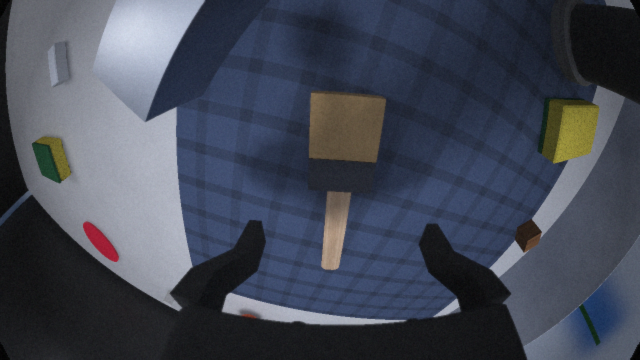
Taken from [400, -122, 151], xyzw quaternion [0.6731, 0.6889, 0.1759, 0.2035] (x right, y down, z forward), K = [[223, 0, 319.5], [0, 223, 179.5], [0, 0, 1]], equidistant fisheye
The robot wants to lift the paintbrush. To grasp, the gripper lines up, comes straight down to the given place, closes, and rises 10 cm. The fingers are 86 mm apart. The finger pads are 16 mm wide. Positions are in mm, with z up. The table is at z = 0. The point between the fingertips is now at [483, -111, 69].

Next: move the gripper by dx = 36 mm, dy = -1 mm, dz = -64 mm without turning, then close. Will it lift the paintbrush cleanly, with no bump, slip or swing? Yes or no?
Yes

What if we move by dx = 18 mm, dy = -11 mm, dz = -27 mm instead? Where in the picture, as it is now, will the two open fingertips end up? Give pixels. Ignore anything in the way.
[261, 222] and [388, 226]

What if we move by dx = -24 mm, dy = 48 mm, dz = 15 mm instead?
[365, 220] and [517, 215]

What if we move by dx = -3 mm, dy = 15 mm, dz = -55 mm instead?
[302, 175] and [417, 179]

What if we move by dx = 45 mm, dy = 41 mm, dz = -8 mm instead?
[336, 273] and [448, 267]

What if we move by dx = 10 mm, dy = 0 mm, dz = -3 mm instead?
[268, 241] and [416, 243]

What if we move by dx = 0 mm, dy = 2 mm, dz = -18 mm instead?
[275, 210] and [417, 213]

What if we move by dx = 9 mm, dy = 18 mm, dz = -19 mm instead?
[301, 223] and [433, 223]
